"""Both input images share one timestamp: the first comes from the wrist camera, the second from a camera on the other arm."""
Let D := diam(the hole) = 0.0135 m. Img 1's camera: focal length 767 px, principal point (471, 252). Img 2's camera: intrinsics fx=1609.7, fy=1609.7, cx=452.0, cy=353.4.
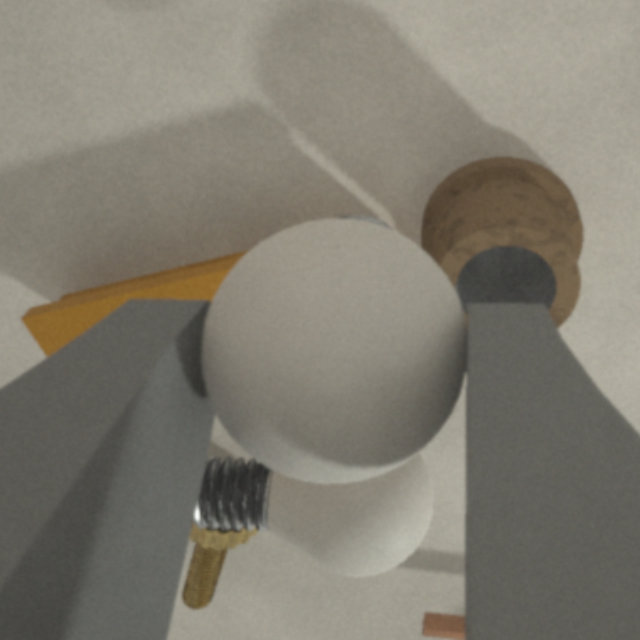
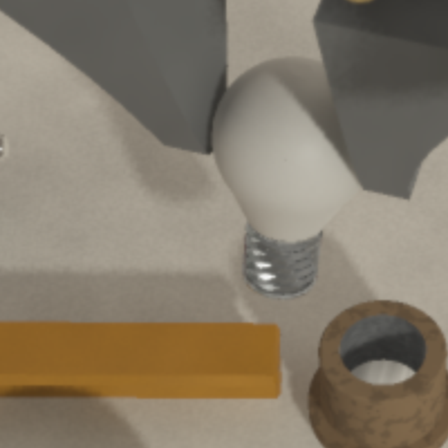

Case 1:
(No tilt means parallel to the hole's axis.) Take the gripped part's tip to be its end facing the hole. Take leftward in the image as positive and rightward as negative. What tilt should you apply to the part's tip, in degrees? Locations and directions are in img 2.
-8°

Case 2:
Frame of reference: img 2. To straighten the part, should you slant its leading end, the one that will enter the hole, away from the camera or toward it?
away

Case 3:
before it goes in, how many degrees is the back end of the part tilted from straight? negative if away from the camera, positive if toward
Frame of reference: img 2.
-11°

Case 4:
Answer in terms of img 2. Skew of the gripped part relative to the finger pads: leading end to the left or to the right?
Left

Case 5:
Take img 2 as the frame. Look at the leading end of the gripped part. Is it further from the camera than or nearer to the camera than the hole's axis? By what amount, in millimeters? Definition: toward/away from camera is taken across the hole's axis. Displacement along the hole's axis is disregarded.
12.3 mm further
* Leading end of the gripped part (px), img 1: (357, 258)
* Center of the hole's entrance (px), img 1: (506, 289)
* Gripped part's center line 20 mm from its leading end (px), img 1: (344, 321)
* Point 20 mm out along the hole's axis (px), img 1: (514, 388)
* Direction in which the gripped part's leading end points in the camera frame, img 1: [-0.07, -0.31, 0.95]
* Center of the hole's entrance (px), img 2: (383, 349)
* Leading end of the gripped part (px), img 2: (278, 277)
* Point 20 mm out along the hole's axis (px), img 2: (383, 266)
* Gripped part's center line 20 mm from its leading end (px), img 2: (290, 174)
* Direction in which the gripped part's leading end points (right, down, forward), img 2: [-0.16, 0.73, 0.66]
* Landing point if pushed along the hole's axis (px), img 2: (279, 290)
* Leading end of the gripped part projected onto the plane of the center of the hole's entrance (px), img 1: (361, 244)

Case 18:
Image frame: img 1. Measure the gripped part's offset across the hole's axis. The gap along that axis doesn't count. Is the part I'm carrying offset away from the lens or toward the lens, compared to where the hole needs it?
It's offset toward the lens.

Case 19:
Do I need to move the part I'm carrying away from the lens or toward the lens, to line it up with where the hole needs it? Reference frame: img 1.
I need to move it away from the lens.

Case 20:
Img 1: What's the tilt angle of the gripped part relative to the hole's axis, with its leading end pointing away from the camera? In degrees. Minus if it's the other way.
13

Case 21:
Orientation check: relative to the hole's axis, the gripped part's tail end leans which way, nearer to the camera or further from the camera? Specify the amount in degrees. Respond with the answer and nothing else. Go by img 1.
13° nearer
